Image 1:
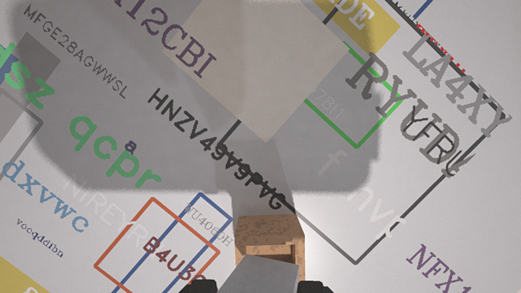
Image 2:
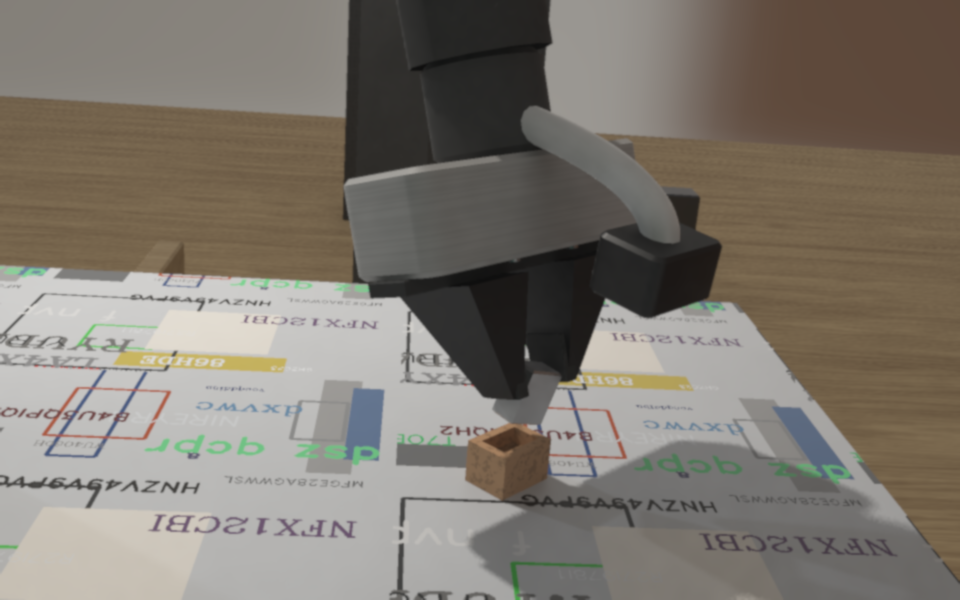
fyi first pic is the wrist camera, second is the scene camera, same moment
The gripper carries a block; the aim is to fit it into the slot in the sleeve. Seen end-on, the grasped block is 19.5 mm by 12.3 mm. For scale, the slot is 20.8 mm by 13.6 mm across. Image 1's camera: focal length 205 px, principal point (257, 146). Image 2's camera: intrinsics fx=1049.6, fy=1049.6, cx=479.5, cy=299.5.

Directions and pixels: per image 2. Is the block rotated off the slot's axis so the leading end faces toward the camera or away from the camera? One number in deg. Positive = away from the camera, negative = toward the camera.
-10
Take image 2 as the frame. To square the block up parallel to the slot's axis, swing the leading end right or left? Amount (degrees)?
right, 17°
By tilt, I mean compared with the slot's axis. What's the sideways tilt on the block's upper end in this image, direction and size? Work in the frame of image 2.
Right, 17°
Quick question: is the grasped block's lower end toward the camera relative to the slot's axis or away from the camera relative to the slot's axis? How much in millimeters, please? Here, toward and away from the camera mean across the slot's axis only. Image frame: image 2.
toward, 1 mm
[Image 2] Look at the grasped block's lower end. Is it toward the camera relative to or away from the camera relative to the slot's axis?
toward
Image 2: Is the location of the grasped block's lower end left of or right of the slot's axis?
right
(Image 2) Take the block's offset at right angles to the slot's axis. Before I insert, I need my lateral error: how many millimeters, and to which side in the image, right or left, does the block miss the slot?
2 mm, right
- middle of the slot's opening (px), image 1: (270, 260)
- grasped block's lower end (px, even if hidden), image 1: (271, 274)
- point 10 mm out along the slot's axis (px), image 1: (271, 278)
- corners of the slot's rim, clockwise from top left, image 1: (244, 245), (295, 244), (295, 275), (245, 276)
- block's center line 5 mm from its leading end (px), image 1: (268, 283)
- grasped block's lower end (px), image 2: (515, 418)
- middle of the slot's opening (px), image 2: (510, 439)
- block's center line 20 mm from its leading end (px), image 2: (534, 375)
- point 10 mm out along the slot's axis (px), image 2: (511, 418)
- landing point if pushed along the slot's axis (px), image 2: (513, 441)
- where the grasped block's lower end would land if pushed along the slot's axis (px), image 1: (270, 255)
